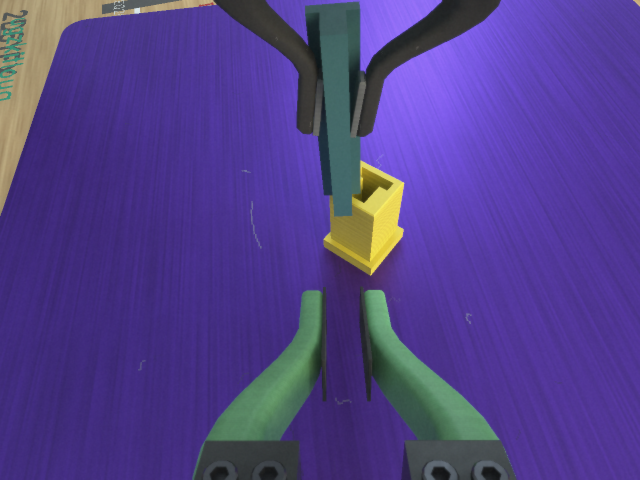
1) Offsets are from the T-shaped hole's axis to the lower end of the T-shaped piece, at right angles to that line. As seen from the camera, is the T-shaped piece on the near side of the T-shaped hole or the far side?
near
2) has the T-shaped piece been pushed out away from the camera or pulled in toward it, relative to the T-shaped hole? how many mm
pulled in toward the camera, 7.2 mm
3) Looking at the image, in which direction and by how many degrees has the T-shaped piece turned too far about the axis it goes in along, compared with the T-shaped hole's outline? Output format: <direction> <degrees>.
counterclockwise 38.8
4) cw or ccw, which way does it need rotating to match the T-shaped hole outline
cw
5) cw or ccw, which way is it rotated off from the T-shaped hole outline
ccw
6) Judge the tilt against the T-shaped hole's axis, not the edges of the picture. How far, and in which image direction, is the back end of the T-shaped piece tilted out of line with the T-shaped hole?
1.9° to the left
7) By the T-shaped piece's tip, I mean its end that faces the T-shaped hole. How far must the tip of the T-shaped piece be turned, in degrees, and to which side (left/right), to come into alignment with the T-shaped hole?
1.9 degrees, left
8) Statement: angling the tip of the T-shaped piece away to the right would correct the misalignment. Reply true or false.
false
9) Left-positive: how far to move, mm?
-7.8 mm
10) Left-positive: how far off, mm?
7.8 mm
